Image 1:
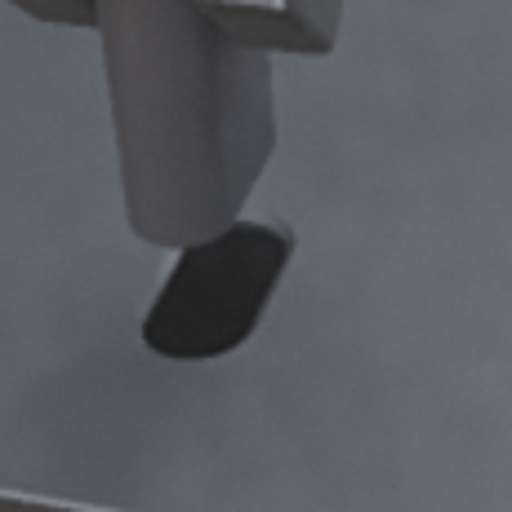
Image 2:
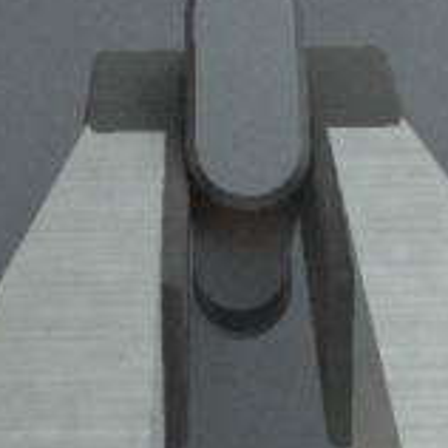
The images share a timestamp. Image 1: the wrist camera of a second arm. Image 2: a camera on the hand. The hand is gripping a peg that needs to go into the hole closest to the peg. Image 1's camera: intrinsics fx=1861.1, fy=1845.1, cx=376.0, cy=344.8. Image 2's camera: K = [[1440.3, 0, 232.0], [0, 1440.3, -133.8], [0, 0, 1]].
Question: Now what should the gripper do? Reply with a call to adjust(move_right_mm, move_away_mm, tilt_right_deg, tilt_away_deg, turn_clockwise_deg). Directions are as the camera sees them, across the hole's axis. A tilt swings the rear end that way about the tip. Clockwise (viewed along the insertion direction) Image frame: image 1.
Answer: adjust(0.0, 0.1, 0, 0, 0)
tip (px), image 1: (204, 184)
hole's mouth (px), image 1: (215, 280)
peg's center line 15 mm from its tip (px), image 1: (189, 51)
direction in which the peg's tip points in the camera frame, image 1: [0.03, 0.75, 0.66]
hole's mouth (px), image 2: (237, 233)
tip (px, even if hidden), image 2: (238, 209)
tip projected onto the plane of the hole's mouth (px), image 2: (237, 234)
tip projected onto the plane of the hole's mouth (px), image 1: (214, 280)
